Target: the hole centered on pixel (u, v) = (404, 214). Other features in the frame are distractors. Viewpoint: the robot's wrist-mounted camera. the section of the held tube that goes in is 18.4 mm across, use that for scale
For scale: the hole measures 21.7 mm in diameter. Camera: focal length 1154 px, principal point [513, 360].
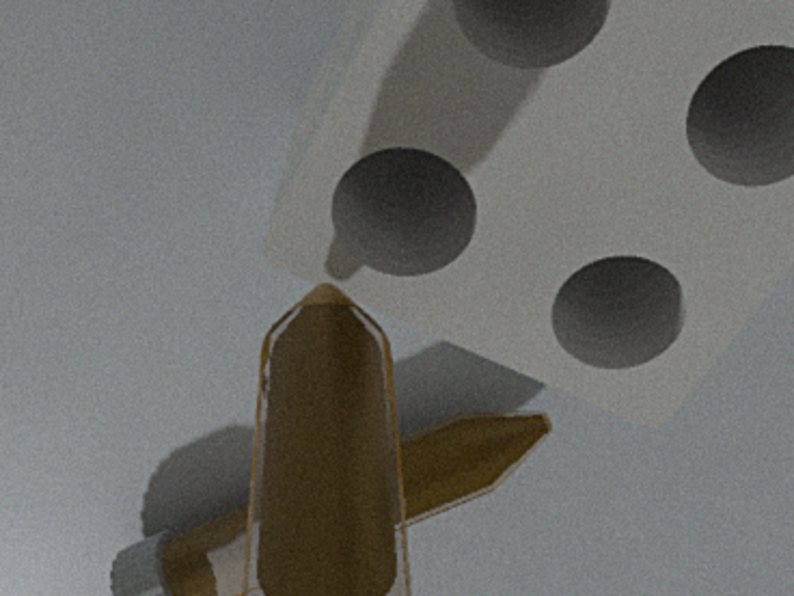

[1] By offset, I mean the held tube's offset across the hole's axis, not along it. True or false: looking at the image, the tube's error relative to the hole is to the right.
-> False
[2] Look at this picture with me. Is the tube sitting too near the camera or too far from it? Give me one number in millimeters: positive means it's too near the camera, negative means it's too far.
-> -14.6 mm
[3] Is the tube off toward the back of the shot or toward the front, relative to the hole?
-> Toward the back
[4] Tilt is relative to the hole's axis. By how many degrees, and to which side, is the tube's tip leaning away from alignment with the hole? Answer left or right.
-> 5 degrees, left
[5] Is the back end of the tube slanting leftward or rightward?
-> It slants rightward.
